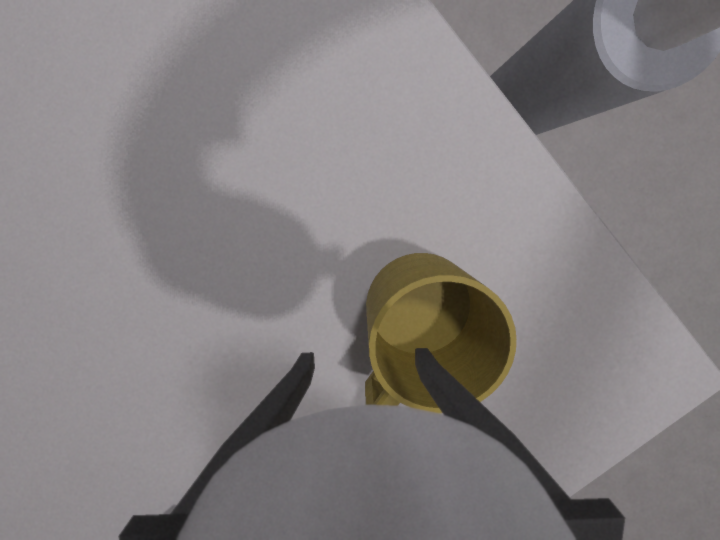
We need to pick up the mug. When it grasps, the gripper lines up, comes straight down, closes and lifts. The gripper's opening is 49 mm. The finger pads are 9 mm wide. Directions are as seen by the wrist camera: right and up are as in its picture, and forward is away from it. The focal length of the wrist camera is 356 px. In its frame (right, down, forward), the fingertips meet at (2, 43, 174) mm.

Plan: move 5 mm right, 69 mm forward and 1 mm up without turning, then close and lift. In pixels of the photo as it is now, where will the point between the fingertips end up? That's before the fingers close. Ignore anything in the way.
(370, 332)

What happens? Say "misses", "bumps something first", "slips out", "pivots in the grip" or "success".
success

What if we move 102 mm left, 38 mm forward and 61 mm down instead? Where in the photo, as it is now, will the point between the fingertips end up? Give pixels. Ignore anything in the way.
(192, 445)

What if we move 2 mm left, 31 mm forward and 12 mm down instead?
(360, 365)

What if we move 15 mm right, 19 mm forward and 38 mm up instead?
(391, 280)

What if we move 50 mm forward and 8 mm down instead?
(363, 351)

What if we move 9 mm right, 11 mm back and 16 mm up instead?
(383, 330)

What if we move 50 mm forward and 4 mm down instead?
(363, 346)

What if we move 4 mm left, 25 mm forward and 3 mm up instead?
(357, 341)
